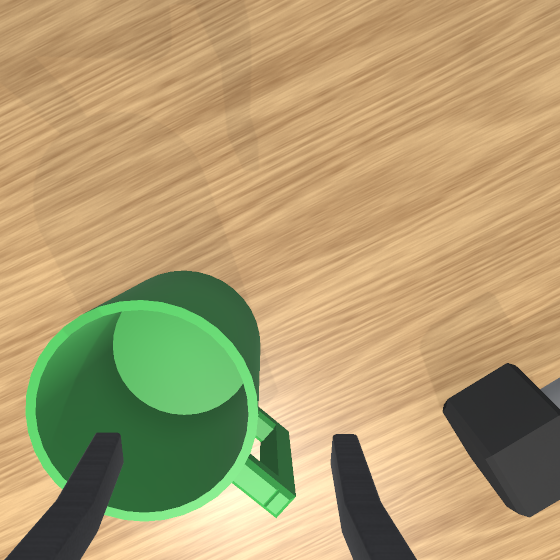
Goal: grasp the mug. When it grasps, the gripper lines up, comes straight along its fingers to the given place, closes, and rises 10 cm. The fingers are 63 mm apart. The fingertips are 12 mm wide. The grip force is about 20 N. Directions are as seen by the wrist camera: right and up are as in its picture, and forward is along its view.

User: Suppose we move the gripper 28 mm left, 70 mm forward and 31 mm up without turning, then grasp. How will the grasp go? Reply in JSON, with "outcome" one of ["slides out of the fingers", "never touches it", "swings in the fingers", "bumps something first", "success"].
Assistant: {"outcome": "bumps something first"}

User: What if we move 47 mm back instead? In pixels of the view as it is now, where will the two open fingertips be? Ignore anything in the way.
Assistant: (49, 526) and (354, 527)

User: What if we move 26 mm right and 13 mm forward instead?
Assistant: (214, 435) and (405, 436)

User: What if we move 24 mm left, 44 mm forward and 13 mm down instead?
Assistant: (95, 444) and (258, 445)

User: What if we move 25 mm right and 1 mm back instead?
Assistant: (206, 450) and (416, 451)

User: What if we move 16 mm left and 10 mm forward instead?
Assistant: (83, 437) and (279, 439)

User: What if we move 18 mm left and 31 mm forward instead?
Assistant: (98, 420) and (272, 421)

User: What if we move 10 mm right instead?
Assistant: (154, 448) and (363, 450)
